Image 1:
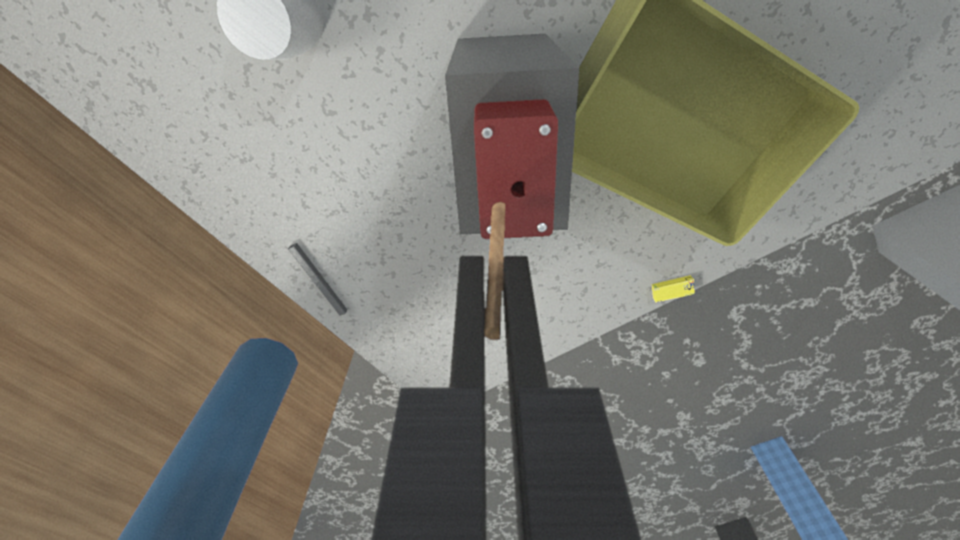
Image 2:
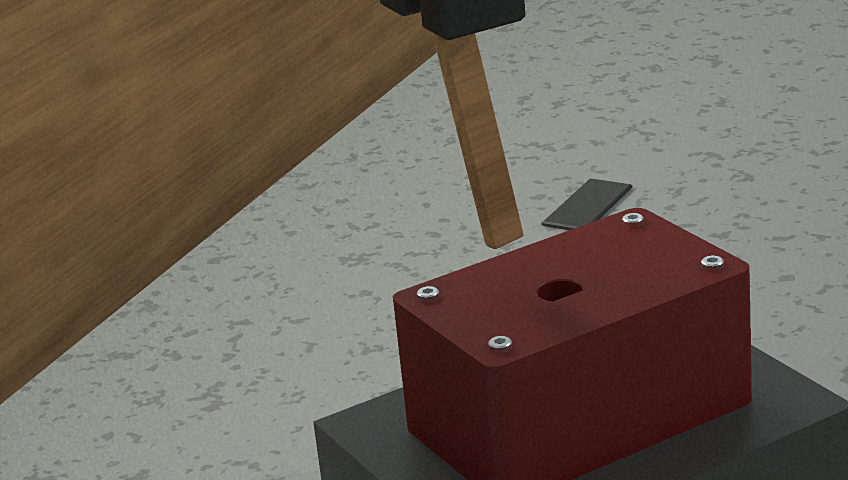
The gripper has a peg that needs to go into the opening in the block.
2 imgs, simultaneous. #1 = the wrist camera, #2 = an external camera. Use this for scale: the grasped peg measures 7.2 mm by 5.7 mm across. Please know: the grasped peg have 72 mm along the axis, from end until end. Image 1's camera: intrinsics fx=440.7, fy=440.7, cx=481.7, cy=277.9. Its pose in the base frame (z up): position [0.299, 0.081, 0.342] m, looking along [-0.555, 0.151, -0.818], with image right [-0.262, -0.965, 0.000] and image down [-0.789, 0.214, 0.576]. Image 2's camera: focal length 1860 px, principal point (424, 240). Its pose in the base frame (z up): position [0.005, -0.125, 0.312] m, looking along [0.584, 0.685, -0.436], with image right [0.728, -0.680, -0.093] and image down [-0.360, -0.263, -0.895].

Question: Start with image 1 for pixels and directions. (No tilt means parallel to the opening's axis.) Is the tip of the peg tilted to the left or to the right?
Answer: The tip is tilted to the right.
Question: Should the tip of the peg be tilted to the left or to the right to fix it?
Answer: The tip should be tilted to the left.
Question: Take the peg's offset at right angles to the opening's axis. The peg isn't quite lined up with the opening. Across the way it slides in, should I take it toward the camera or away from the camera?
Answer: toward
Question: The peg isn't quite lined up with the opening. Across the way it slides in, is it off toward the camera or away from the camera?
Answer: away
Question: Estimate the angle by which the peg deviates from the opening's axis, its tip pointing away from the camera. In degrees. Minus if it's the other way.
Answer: -7
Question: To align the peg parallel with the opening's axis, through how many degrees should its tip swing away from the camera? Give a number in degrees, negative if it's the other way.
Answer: 7
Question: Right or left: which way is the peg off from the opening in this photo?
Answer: It's off to the left.
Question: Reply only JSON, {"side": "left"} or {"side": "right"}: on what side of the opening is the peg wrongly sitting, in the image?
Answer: {"side": "left"}
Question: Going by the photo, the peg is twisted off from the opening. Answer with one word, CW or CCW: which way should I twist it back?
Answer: CCW
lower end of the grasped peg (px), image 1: (500, 209)
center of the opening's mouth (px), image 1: (519, 189)
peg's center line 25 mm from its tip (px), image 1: (498, 243)
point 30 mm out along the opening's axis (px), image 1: (524, 220)
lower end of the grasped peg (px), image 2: (504, 239)
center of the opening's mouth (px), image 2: (559, 290)
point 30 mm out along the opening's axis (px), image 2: (549, 137)
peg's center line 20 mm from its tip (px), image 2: (480, 141)
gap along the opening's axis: 8.4 mm
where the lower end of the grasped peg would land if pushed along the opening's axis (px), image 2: (508, 280)
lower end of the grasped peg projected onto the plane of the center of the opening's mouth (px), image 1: (499, 201)
